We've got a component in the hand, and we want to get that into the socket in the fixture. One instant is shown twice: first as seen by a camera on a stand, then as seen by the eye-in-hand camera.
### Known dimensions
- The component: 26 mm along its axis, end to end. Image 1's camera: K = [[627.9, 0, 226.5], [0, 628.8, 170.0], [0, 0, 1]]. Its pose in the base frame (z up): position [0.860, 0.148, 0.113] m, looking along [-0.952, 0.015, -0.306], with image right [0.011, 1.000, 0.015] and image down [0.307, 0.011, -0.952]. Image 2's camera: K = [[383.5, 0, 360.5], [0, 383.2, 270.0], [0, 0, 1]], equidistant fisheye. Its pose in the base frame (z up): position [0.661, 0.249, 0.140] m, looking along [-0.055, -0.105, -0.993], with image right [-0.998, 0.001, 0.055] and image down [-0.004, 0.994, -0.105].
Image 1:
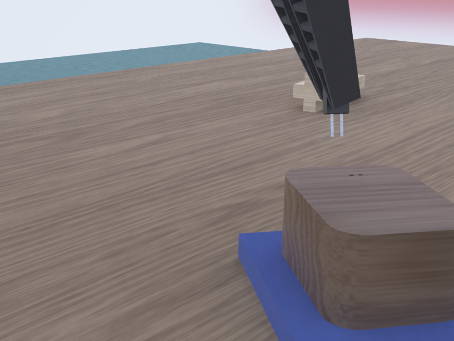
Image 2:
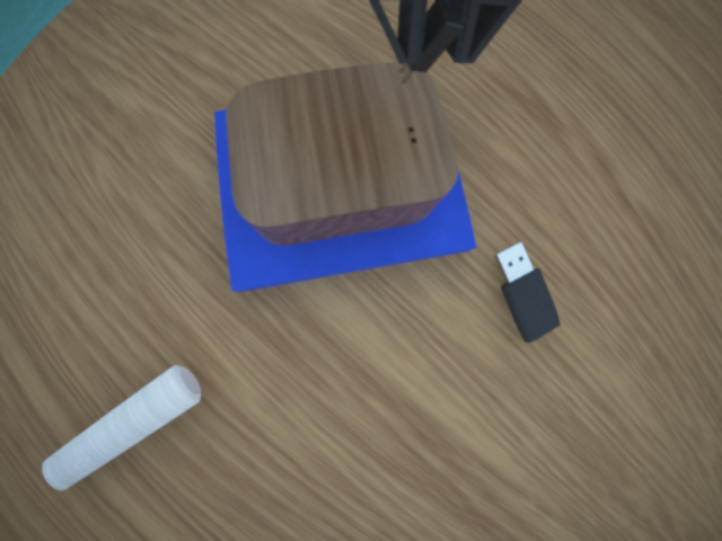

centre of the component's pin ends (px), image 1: (336, 136)
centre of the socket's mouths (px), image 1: (356, 174)
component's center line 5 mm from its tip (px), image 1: (336, 122)
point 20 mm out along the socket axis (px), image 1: (360, 121)
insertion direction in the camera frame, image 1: [-0.01, 0.95, 0.31]
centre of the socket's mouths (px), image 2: (412, 134)
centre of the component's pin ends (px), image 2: (401, 76)
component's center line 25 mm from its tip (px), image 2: (448, 15)
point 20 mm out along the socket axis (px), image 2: (427, 99)
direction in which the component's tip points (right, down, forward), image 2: [-0.32, 0.14, 0.94]
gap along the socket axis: 16 mm
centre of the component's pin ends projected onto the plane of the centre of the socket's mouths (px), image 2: (393, 106)
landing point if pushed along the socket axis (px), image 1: (333, 179)
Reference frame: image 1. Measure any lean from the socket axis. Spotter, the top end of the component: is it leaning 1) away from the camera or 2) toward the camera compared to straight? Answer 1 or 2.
1
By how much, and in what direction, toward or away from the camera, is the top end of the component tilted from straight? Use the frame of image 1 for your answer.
14.6° away from the camera
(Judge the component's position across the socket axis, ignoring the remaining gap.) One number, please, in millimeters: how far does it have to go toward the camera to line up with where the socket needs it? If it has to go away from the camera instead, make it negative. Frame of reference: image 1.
-7 mm
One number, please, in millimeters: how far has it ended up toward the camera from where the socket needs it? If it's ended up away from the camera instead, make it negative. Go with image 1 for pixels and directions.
+7 mm
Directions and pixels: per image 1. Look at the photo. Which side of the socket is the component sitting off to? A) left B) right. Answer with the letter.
A
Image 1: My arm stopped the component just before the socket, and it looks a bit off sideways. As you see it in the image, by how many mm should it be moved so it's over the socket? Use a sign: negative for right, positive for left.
-8 mm
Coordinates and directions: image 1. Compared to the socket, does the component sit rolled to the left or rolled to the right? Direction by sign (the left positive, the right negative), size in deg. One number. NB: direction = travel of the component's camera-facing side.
2.6
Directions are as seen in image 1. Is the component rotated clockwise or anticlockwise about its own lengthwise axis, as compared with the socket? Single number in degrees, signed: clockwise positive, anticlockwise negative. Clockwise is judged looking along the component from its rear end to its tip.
2.6
